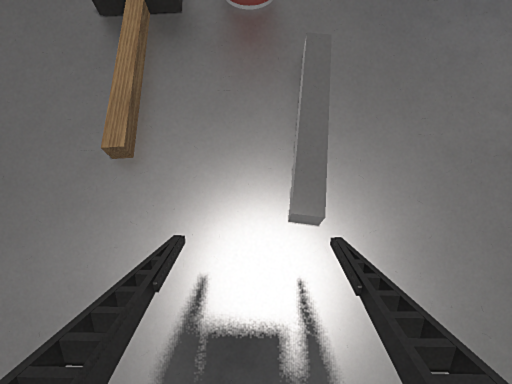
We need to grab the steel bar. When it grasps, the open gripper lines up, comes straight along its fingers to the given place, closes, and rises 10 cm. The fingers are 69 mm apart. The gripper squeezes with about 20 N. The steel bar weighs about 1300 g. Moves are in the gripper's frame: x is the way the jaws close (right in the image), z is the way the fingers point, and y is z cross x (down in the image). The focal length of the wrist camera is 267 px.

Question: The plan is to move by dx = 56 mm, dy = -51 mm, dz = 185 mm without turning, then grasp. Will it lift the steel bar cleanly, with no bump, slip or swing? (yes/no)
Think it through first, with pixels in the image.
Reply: Open fingertips: (279, 115) and (343, 116)
Their height above the table: 7 mm
Way in: clear.
The fingers overlap it by 25 mm from their tips.
Width at the pads: 30 mm
Once gripped, the pads press on it about 5° from head-on.
Weight: about 1300 g
Center of mass: (312, 118)
The pads can hold that.
Answer: yes

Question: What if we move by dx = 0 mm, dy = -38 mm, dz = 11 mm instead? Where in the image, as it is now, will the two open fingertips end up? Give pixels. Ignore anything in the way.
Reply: (186, 156) and (331, 157)

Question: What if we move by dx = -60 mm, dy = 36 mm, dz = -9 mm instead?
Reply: (64, 312) and (204, 314)

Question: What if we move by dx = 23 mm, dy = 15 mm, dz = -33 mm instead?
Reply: (226, 316) and (411, 319)

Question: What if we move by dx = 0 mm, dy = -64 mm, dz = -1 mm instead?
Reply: (173, 97) and (345, 98)
